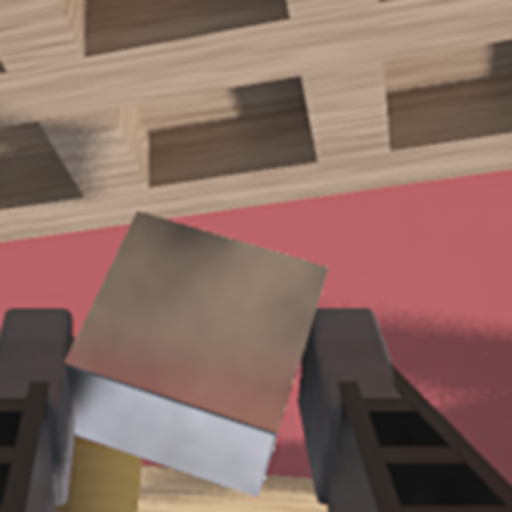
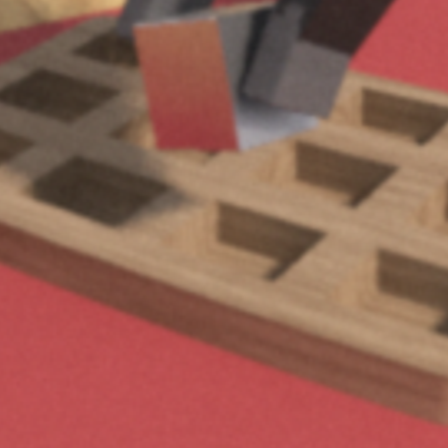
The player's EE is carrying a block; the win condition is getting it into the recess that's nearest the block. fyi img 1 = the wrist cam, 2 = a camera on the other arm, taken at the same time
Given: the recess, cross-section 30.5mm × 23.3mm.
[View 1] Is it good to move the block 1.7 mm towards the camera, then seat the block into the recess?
Not yet. Swing the block's tail end 19.3° right and 7.8° away from the camera, pivoting on its leading end. Turn it 15.0° counterclockwise, as seen from its tail end. Then make that move, and push it straight in.
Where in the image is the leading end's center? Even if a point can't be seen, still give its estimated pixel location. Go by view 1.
(225, 279)
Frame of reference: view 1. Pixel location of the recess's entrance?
(218, 136)
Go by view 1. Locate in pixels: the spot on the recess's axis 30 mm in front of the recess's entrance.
(224, 297)
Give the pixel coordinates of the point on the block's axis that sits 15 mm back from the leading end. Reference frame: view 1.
(194, 359)
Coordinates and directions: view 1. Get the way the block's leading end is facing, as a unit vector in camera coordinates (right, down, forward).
[0.34, -0.78, 0.53]
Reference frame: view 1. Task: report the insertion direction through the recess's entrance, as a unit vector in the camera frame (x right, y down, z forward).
[0.00, -0.88, 0.47]
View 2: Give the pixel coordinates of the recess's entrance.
(243, 238)
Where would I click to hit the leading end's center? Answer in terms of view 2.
(236, 139)
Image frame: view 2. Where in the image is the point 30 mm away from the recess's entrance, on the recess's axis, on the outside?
(240, 119)
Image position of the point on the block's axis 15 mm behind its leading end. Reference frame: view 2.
(224, 71)
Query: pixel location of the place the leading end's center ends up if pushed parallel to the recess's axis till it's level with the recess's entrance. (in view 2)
(239, 242)
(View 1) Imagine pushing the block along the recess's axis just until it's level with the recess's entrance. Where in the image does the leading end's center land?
(220, 142)
